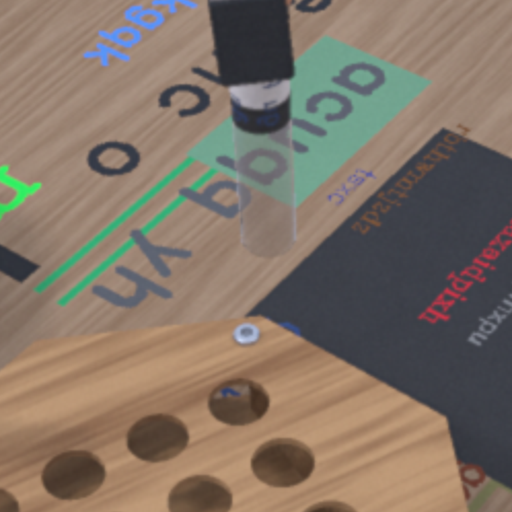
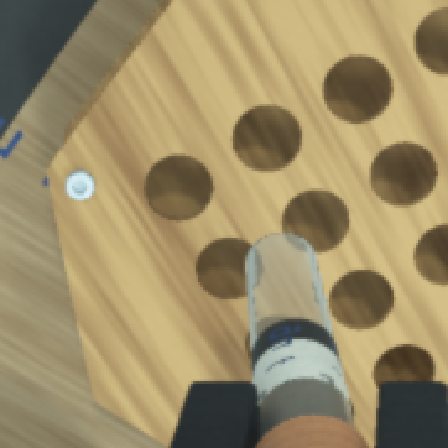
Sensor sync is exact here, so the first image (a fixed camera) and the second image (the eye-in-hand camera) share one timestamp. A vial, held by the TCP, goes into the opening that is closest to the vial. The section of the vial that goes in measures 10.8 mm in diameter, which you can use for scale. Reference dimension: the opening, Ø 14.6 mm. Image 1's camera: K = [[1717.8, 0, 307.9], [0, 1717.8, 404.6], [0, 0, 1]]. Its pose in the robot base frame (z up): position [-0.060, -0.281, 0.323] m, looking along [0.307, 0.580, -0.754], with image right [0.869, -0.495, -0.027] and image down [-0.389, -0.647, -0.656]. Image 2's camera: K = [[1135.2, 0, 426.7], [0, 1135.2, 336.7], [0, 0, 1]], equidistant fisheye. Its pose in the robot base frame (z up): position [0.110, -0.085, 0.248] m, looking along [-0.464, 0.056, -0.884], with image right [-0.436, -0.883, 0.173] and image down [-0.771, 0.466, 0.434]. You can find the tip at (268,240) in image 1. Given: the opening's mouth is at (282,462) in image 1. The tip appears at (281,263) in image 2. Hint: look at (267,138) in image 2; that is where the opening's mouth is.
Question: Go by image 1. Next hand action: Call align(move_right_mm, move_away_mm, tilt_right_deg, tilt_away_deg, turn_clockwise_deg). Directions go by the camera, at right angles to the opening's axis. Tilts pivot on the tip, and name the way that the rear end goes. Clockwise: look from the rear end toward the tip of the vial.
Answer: align(0.1, -0.8, 0, 0, 0)
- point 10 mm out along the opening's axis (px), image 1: (281,433)
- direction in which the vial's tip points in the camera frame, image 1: [0.03, 0.66, 0.75]
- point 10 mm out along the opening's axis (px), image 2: (269,152)
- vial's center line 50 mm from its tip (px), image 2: (306,433)
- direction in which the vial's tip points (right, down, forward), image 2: [-0.17, -0.43, 0.88]
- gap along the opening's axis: 68.0 mm
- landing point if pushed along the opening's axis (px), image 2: (263,139)
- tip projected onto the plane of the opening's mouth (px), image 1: (282,459)
